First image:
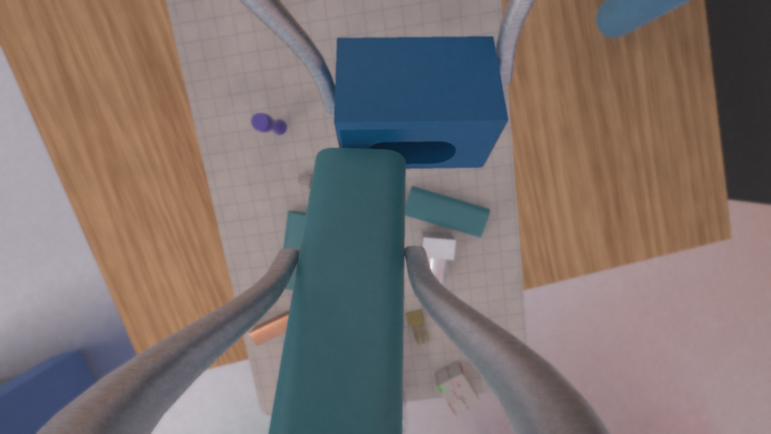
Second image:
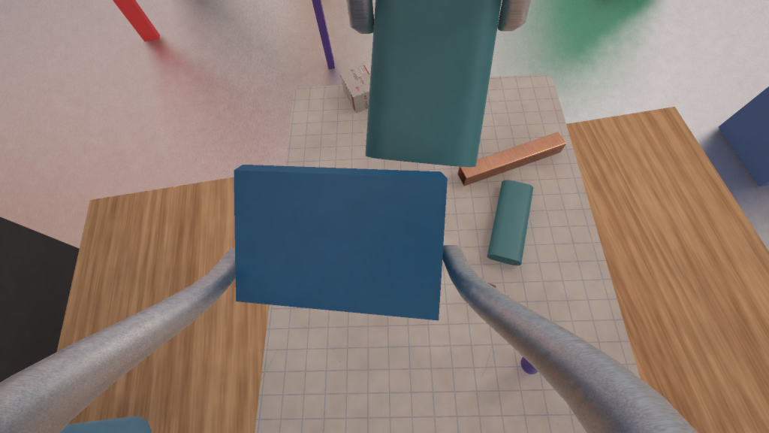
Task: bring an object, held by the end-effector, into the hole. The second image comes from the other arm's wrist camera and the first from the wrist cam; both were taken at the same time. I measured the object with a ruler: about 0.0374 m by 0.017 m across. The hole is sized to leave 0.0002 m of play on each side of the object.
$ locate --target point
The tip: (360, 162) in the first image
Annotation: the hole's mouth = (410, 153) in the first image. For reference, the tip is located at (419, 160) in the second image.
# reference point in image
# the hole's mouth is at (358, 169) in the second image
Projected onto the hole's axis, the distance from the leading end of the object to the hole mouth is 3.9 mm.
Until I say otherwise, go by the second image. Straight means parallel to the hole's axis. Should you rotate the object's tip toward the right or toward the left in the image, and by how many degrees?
Toward the right, 3°

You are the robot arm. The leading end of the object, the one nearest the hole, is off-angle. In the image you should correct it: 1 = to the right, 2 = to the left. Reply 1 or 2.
1

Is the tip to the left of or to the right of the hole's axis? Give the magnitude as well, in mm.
20.9 mm right

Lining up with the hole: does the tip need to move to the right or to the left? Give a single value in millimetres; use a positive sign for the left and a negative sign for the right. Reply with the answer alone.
20.9

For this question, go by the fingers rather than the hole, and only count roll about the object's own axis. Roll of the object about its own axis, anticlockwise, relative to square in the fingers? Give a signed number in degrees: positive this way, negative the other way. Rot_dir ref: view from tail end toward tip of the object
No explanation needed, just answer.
0

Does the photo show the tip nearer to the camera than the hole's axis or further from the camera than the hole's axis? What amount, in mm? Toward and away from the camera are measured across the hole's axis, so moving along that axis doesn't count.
2.8 mm nearer

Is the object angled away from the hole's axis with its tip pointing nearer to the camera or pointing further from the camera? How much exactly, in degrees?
9° further

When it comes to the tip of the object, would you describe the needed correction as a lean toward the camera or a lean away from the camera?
Toward

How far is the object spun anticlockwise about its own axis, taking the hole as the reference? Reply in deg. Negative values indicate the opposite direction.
0

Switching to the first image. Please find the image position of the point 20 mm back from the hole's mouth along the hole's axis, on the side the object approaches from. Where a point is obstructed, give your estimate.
(413, 196)

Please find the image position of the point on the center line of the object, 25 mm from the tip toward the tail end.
(356, 214)

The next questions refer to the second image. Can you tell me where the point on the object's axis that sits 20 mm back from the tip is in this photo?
(426, 97)

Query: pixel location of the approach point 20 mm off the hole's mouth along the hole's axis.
(360, 110)

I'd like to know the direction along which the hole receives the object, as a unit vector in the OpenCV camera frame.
[-0.04, 0.99, 0.13]

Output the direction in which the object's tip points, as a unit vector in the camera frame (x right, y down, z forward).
[-0.08, 0.96, 0.27]

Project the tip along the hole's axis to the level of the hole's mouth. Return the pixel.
(419, 171)

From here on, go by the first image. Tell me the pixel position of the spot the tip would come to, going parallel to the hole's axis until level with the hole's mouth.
(360, 154)
